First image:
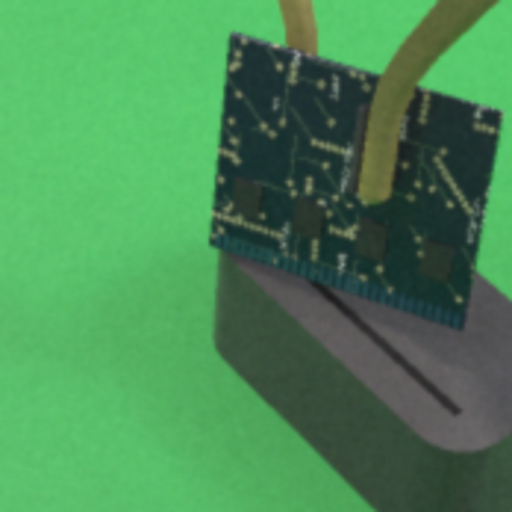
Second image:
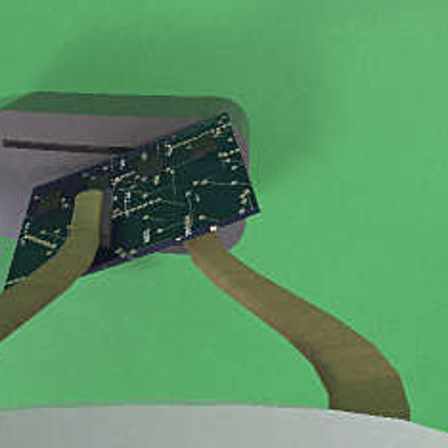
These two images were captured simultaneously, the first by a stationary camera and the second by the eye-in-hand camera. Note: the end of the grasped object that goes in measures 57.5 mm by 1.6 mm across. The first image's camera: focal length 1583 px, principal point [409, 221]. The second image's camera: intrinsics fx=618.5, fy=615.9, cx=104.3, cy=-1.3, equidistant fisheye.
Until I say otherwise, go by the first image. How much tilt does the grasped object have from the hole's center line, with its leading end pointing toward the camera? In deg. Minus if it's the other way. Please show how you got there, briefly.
Leading end at [333, 286]
30 mm back along its center line: [352, 153]
If it were straight, that would be at [348, 175]
The difference has a component of 26.3 px away from the camera
At about 3.35 px/mm, that's 26.3 / 3.35 = 7.9 mm
Its tail end leans asin(7.9 / 30) = 15° that way, so its leading end points toward the camera
=> 15
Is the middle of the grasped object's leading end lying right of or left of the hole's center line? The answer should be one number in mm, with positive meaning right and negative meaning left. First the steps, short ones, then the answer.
Leading end at [333, 286], hole at [361, 324]
Gap along the axis ≈ 3.7 mm
Pushed straight in, it lands at [331, 299]
Its miss has a component of 33.0 px left
Scale that way ≈ 4.88 px/mm
Offset = 33.0 / 4.88 = 6.8 mm
=> -6.8
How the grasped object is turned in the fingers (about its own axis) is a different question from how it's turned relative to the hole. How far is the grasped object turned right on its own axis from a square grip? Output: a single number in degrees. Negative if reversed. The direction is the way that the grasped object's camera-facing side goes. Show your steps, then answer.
Across its leading end, its midline runs from [214, 245] to [459, 329]
Square in the fingers, that would run from [247, 229] to [429, 349]
So it's rolled about 23° right
=> 23
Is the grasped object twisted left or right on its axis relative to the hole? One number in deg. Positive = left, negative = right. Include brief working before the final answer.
Across its leading end, its midline runs from [214, 245] to [459, 329]
Matched to the hole, that would run from [247, 229] to [429, 349]
So it's rolled about 23° right
=> -23
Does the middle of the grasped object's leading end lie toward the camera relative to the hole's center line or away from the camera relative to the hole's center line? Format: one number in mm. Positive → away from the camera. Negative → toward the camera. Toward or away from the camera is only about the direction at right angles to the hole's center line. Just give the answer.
6.0
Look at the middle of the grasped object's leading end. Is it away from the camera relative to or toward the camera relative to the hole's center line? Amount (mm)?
away, 6.0 mm
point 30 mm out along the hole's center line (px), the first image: [378, 215]
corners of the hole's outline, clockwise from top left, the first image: [268, 245], [276, 241], [463, 410], [454, 416]
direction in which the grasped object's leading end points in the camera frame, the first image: [-0.14, 0.88, 0.45]
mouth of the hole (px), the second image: [99, 149]
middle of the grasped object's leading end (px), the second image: [128, 154]
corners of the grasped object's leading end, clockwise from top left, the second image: [36, 186], [223, 112], [225, 117], [38, 190]
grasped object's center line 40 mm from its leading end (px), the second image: [126, 238]
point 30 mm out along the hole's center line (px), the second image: [68, 183]
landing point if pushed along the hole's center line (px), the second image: [131, 150]
